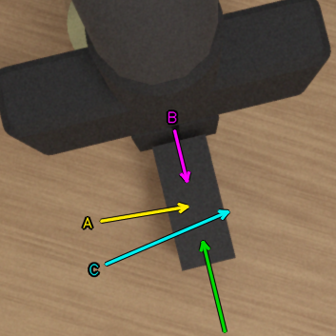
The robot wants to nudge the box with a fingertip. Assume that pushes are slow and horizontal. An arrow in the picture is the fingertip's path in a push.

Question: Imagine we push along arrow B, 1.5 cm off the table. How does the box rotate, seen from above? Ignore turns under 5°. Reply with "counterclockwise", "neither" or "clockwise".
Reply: neither

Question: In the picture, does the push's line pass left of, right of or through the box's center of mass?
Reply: Through it

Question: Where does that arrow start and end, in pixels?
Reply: From [174, 130] to [186, 180]
